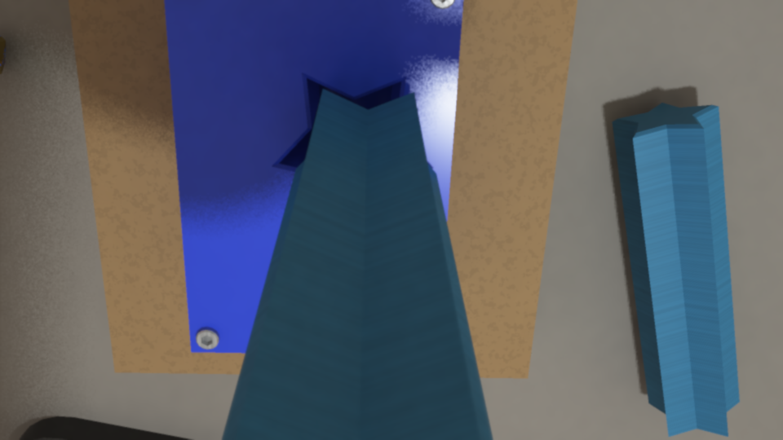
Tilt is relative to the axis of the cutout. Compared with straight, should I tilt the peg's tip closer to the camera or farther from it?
Farther from the camera.
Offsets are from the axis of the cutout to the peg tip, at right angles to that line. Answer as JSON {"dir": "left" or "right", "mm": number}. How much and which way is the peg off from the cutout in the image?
{"dir": "right", "mm": 4}
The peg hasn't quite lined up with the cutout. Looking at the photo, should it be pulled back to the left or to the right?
It should be pulled back to the left.
